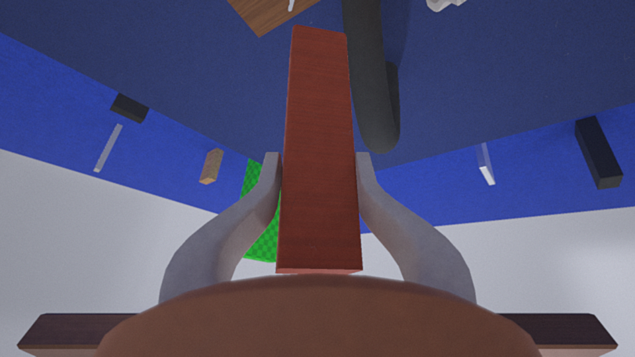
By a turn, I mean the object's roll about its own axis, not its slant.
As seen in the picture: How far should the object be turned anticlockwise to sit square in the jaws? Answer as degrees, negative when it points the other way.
10.9

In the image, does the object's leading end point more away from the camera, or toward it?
Away

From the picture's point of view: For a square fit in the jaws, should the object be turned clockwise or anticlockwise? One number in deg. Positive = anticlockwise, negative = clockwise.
10.9

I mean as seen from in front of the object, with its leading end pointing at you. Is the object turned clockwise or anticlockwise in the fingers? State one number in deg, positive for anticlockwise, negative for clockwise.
10.9
